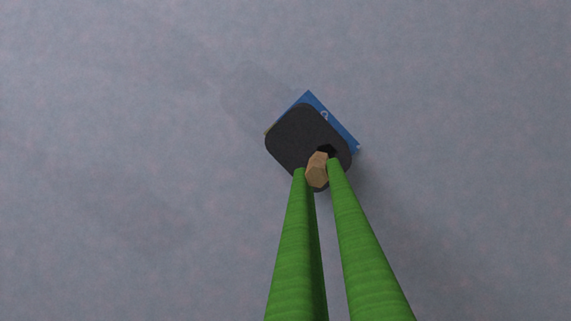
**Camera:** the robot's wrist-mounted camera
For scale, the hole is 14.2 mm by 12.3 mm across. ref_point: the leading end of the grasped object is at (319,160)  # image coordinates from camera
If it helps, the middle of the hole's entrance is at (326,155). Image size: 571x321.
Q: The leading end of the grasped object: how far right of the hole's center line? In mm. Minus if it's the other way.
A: -3.6

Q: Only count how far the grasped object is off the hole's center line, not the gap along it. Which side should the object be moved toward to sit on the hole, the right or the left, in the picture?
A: right

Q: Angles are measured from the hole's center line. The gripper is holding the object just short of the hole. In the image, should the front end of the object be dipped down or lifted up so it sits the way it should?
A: down

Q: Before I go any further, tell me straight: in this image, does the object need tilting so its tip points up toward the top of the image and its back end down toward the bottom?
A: No

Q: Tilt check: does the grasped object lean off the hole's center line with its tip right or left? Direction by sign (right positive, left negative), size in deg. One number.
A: 3

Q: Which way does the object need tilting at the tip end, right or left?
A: Left
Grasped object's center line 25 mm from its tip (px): (316,176)
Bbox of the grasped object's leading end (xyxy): [309, 151, 330, 170]
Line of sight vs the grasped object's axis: 19 degrees
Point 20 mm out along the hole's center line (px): (326,163)
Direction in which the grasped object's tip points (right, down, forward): [0.15, -0.32, 0.94]

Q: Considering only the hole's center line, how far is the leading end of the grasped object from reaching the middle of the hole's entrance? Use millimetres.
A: Unclear when looking along the axis: roughly 0 to 21 mm. A look from the side would help.
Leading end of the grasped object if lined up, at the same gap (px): (326,161)
